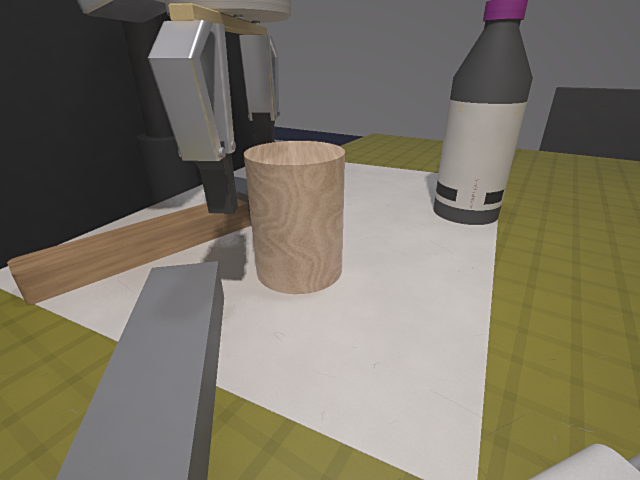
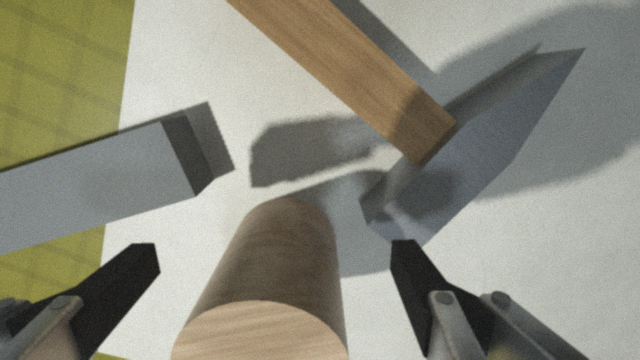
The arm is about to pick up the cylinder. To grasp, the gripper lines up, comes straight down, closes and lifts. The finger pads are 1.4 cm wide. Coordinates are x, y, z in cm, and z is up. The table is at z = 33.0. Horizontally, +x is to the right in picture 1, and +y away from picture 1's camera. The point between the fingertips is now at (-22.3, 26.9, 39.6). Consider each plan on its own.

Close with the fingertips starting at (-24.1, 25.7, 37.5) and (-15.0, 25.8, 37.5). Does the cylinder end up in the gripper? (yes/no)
yes

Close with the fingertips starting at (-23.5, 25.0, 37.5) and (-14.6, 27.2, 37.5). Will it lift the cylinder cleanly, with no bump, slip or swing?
Yes

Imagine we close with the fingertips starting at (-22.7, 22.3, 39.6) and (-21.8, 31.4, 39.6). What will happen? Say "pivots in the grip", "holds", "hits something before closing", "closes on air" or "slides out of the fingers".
slides out of the fingers
